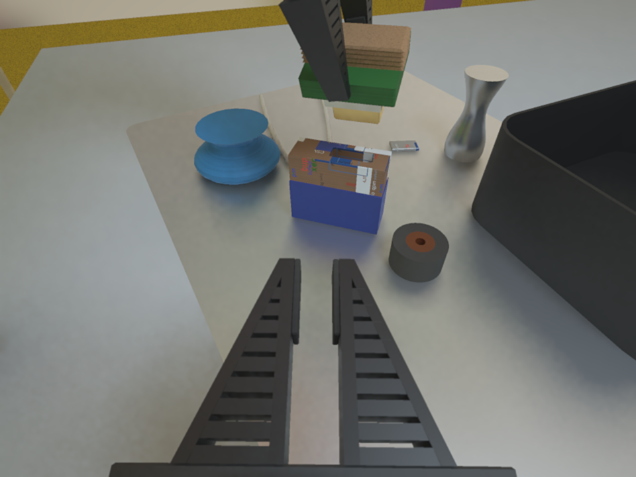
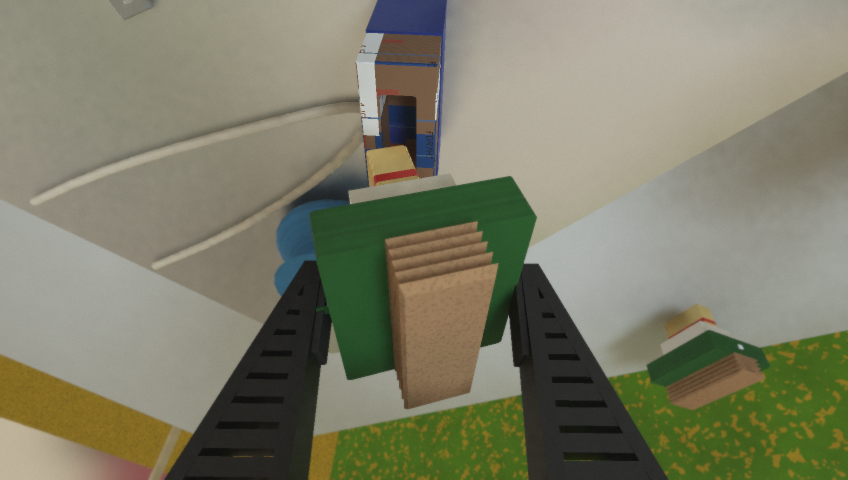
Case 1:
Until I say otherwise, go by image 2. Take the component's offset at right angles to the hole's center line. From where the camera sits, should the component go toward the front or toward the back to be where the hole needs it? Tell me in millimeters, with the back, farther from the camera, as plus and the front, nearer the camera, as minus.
+2 mm
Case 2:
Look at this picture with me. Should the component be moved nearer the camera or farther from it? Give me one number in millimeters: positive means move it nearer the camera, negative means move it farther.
-2 mm
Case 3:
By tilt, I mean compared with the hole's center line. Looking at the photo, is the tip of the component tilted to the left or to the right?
To the left.
